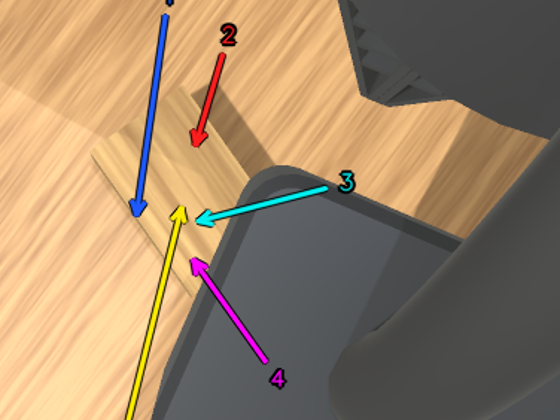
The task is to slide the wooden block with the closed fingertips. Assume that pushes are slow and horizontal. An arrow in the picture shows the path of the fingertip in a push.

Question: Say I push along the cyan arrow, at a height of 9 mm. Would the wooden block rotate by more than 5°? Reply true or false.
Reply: true
